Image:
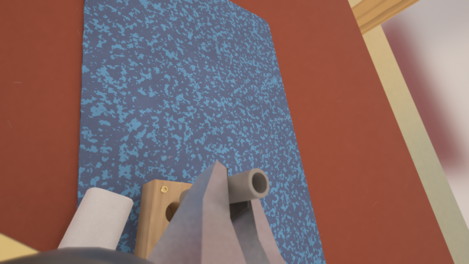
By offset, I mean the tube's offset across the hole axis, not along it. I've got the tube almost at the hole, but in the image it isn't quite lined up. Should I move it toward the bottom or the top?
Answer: bottom

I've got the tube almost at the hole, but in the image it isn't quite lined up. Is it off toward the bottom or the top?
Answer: top

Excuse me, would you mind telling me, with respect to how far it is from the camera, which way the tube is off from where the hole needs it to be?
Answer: Too far from the camera

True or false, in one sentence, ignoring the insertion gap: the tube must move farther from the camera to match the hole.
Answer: False, it must not move farther from the camera.
